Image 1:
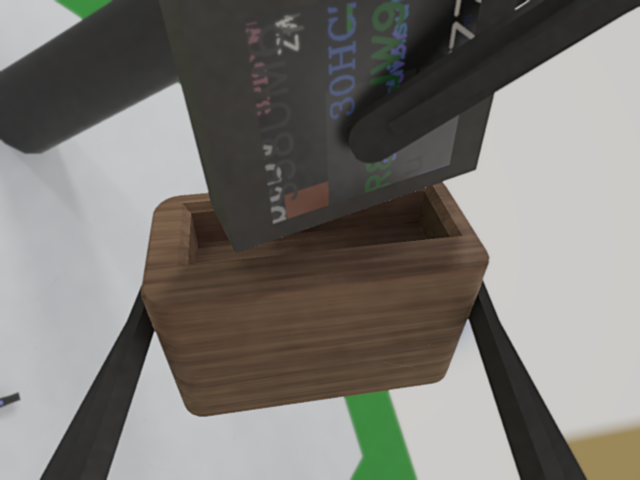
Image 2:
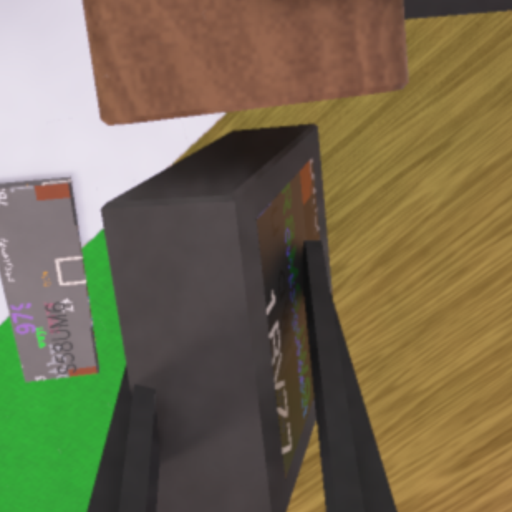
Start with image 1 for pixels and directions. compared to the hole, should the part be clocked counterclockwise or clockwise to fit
clockwise
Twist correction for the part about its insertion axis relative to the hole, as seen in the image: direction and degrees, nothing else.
clockwise 16°
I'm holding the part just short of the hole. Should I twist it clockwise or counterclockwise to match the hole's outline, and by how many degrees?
Clockwise, 16 degrees.
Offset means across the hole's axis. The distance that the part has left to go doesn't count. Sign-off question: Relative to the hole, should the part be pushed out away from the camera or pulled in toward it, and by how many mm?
In toward the camera, 1.5 mm
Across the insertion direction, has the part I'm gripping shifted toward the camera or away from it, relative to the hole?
It has shifted away from the camera.
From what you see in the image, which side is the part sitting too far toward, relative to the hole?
The right
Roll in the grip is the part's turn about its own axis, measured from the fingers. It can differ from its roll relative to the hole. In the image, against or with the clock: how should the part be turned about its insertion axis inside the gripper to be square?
with the clock
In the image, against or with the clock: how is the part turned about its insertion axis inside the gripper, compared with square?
against the clock
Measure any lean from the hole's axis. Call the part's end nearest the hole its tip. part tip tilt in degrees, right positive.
3
